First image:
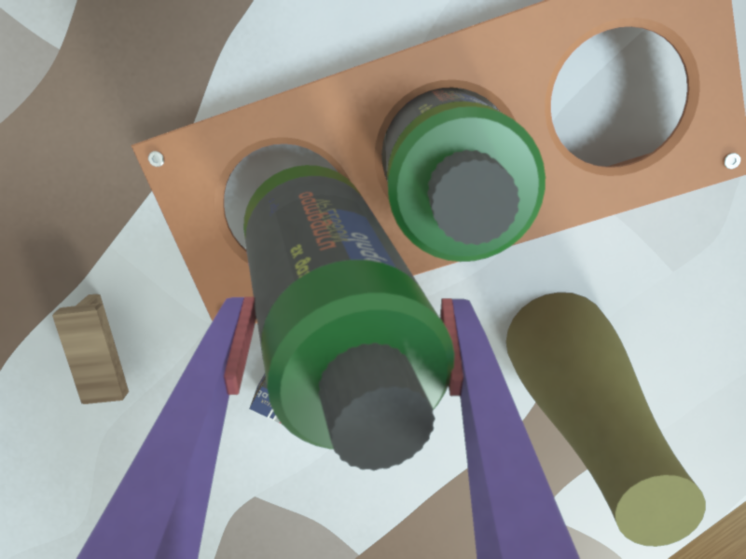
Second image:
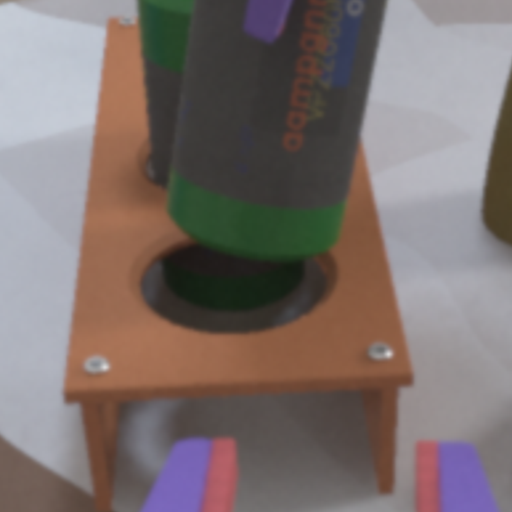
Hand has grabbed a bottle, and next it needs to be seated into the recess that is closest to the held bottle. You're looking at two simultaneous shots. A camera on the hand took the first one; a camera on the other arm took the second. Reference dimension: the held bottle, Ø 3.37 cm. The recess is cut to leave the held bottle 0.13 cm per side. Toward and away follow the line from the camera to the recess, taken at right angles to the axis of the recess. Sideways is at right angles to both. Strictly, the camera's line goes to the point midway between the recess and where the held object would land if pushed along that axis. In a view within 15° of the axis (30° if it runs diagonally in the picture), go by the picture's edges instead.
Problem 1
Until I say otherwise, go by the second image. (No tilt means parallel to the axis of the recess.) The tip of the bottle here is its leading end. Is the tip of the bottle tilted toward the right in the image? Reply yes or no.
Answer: no

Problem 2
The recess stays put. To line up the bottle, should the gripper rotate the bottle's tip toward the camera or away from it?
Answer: Rotate the tip 12° away from the camera.

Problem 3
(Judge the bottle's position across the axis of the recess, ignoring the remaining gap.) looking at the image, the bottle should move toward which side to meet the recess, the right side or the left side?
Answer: the left side

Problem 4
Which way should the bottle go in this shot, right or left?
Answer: It should go left.

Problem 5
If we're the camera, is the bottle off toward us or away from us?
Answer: away from us

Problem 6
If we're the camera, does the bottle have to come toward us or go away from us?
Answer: toward us
